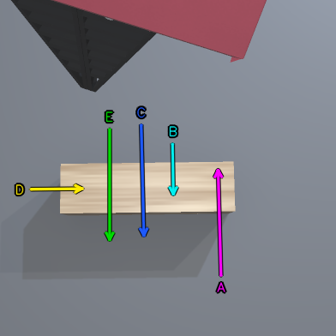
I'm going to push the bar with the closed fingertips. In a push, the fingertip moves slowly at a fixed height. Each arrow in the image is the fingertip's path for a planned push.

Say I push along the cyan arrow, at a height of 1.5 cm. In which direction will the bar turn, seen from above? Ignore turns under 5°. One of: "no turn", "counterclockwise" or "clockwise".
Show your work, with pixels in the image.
The push goes from [172, 143] to [173, 194].
In the image, it goes mostly down.
The center of mass is at [148, 189].
The push's line passes right of the center of mass.
Pushing down, right of the center of mass, turns it clockwise.
Answer: clockwise
